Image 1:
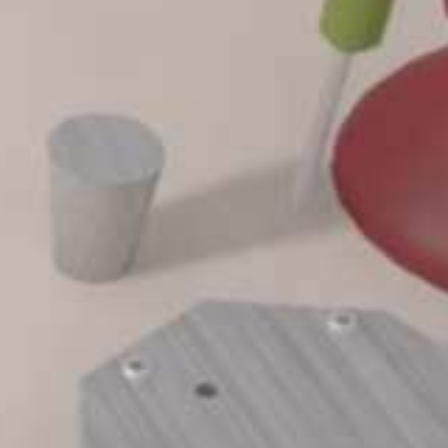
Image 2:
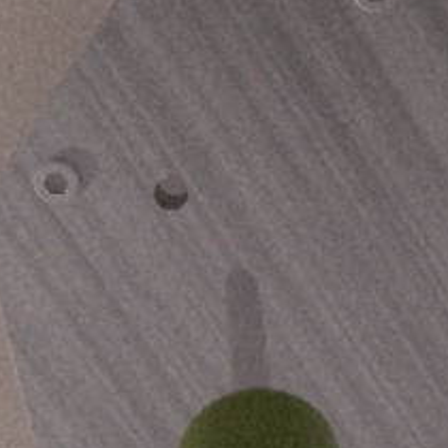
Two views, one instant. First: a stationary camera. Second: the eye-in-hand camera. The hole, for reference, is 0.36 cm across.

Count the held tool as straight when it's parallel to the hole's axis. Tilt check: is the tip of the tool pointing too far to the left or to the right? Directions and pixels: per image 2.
left

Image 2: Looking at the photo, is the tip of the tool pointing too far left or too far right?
It's pointing too far left.

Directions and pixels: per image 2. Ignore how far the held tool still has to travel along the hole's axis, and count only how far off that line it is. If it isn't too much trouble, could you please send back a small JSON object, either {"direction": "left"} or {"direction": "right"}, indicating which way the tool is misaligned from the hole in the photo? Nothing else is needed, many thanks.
{"direction": "right"}

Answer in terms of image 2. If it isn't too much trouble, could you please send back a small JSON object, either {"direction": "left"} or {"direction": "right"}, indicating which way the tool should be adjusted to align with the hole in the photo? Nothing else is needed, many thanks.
{"direction": "left"}

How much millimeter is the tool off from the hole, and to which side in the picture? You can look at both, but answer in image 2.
7.5 mm to the right

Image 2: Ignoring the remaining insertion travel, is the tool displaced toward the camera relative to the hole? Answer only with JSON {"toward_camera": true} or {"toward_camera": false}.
{"toward_camera": true}

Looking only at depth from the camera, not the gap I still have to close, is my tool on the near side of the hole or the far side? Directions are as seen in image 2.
It's on the near side.

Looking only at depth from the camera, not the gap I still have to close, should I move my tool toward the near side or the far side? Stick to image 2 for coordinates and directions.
Toward the far side.

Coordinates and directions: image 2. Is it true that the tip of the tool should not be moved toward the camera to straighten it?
No

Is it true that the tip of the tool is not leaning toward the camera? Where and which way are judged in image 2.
Yes

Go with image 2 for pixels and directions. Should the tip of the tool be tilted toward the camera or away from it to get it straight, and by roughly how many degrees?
Toward the camera, 2°
